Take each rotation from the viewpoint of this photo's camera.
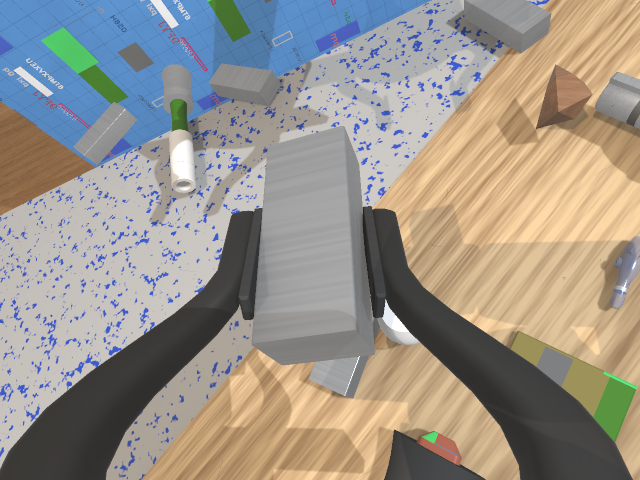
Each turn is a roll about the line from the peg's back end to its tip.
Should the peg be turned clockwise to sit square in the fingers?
yes
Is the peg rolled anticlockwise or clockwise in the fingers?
anticlockwise
